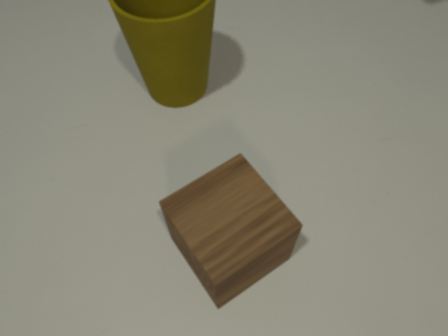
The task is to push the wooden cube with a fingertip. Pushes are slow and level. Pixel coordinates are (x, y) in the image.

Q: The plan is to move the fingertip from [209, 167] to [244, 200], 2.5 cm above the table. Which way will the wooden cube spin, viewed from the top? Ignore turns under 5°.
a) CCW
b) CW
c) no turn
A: b
